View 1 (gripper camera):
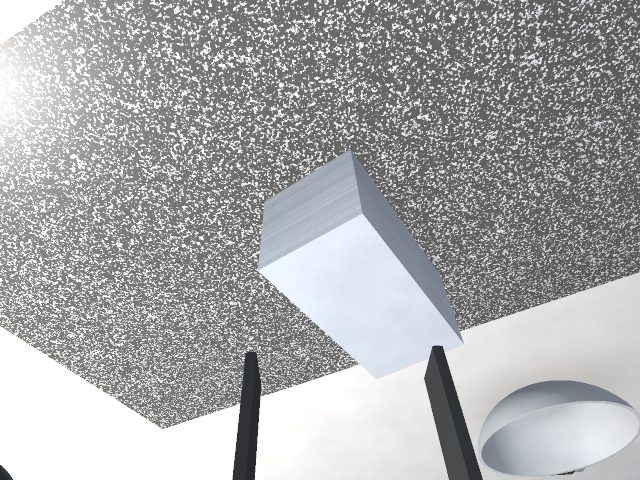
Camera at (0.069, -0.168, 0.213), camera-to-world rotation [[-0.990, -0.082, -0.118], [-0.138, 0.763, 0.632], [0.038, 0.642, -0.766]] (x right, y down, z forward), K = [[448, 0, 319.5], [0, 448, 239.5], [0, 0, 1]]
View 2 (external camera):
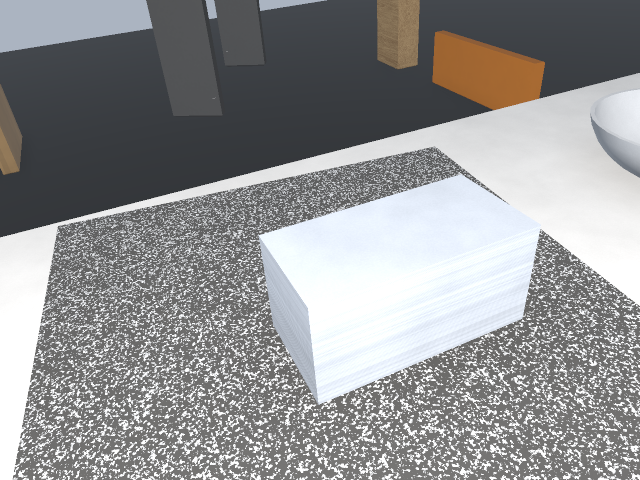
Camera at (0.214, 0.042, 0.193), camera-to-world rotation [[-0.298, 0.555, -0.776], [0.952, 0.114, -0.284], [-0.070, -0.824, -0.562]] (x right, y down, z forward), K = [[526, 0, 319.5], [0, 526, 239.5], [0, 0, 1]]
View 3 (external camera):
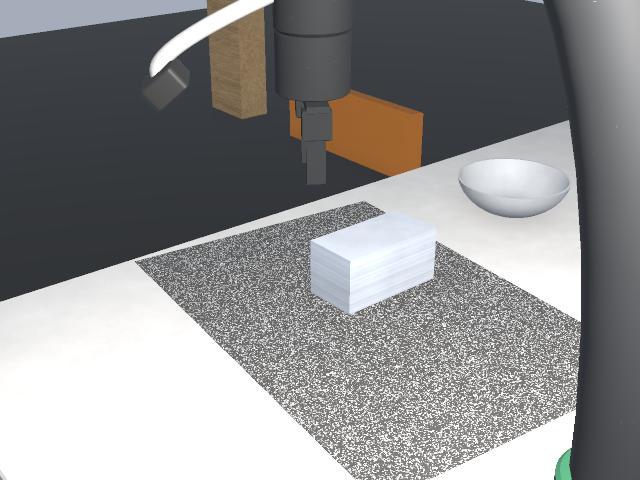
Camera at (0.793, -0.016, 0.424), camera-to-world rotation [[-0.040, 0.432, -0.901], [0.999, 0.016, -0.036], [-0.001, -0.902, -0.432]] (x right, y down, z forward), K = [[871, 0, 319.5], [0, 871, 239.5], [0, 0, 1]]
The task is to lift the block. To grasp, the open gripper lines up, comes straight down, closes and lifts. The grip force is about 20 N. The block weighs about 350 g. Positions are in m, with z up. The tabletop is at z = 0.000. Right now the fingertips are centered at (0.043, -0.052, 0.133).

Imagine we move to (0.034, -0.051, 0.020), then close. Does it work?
No.

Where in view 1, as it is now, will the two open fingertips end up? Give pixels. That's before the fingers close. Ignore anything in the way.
(292, 176) and (394, 174)

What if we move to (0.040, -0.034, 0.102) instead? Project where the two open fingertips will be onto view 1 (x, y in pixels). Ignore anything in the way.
(269, 327) and (403, 322)
